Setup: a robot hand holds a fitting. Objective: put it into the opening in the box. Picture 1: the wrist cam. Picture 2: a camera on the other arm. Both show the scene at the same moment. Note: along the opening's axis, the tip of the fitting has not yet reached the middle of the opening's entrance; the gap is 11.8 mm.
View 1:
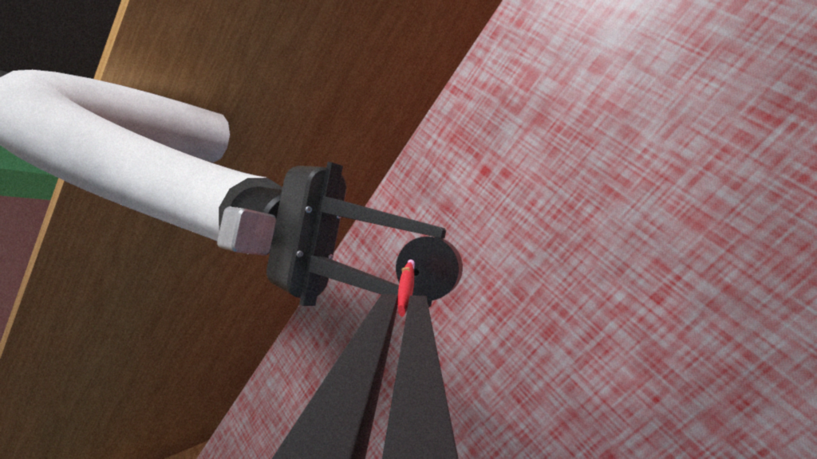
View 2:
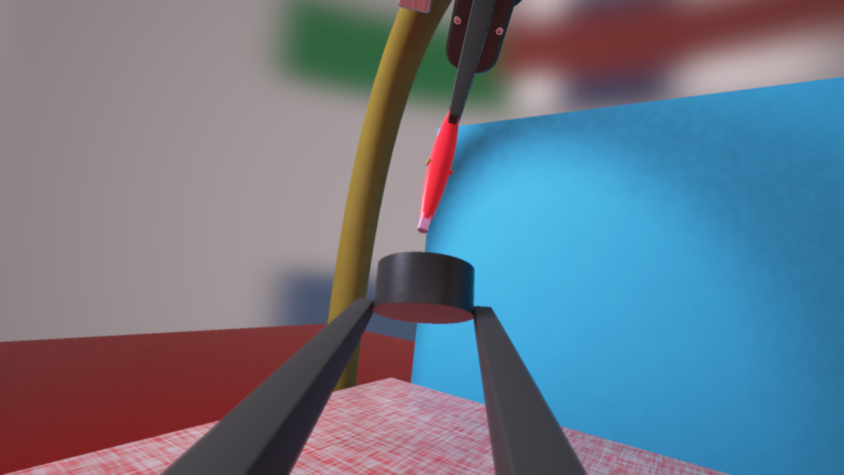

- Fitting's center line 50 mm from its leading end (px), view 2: (447, 136)
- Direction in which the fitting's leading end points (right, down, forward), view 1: [0.05, -0.14, 0.99]
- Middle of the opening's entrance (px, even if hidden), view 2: (435, 263)
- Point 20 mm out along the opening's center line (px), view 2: (439, 209)
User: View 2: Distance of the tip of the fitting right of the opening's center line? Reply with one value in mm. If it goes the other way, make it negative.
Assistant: -5
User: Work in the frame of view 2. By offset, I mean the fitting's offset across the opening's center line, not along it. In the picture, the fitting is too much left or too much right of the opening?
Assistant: Too much left
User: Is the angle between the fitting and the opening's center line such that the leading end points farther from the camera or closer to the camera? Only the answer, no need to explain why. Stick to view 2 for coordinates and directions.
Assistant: Closer
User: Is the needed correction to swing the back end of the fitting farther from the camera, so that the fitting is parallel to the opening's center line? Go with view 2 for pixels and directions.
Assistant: No
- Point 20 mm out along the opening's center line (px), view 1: (404, 275)
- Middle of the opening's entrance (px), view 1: (415, 272)
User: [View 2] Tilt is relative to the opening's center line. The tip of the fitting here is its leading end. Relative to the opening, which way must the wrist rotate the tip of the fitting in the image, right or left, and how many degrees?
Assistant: Right, 8 degrees
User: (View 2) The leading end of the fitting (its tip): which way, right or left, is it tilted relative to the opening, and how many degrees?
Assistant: Left, 8°
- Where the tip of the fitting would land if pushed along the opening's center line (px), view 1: (416, 262)
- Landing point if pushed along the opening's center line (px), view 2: (420, 262)
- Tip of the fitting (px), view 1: (410, 263)
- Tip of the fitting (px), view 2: (422, 230)
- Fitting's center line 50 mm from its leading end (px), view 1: (405, 293)
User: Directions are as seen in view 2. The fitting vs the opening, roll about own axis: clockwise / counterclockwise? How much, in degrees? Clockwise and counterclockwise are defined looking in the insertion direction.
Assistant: Hard to tell from this view: somewhere between 5° clockwise and 29° counterclockwise. A closer look or another angle would help.
